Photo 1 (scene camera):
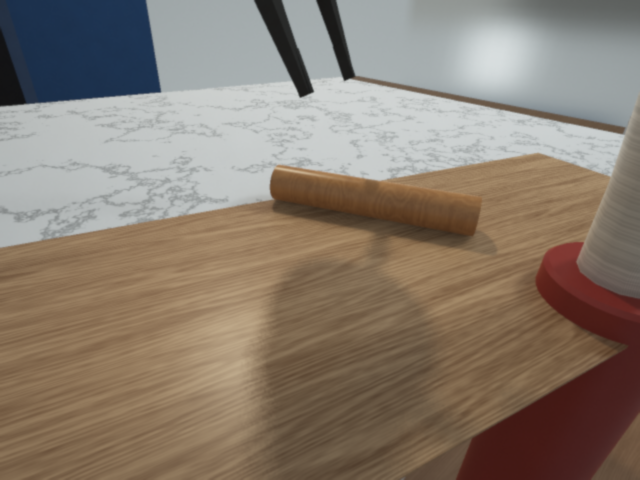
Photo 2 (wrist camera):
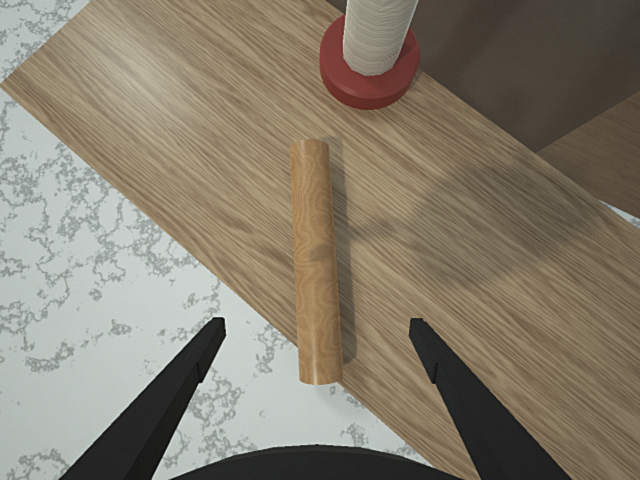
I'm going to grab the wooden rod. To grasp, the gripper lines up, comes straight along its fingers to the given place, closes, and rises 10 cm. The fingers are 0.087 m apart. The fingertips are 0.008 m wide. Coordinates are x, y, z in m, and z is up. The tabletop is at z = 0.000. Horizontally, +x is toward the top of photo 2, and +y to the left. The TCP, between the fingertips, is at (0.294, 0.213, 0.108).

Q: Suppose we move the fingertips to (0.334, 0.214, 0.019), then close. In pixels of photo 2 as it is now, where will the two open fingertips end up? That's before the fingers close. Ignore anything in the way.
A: (262, 258) and (371, 259)

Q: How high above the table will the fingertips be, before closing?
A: 0.019 m

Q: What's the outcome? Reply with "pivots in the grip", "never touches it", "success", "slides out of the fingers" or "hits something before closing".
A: success

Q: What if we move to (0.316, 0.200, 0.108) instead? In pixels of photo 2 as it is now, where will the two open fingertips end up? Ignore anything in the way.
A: (255, 280) and (434, 281)

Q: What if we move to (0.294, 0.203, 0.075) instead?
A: (261, 318) and (410, 318)

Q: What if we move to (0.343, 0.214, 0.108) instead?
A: (228, 225) and (402, 226)

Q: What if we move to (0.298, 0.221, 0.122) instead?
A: (197, 322) and (399, 323)
